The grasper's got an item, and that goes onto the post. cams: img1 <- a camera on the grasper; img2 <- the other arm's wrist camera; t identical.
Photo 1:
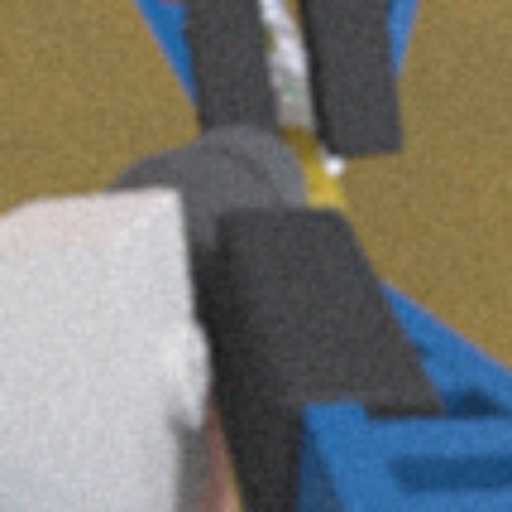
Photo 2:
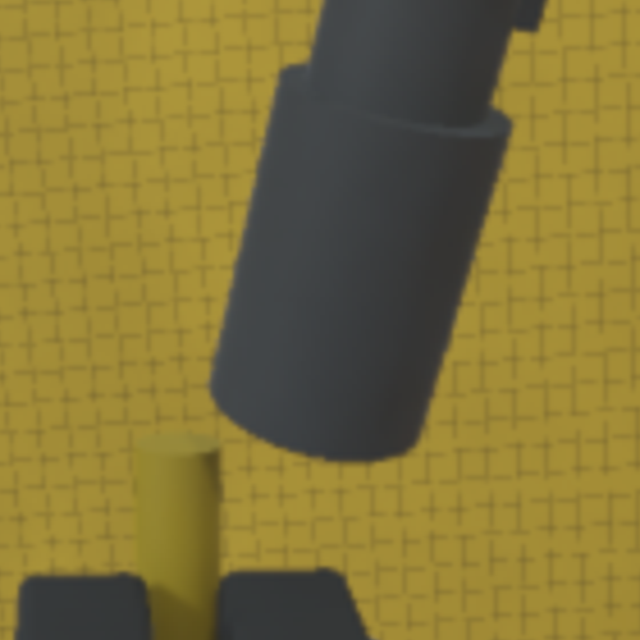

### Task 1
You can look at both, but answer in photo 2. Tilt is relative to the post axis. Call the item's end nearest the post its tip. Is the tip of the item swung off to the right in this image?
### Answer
No.

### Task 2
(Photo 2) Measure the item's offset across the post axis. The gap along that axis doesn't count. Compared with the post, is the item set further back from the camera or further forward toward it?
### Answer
Further forward

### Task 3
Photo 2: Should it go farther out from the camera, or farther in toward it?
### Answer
Farther out from the camera, 5 mm.

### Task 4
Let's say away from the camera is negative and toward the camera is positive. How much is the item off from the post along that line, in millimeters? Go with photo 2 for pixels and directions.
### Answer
+5 mm

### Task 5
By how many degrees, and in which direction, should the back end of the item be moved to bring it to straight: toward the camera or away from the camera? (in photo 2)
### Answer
13°, away from the camera

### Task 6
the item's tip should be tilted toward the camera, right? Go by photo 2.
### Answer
yes

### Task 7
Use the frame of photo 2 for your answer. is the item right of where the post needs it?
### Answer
yes

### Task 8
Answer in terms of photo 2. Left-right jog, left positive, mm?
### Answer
9 mm
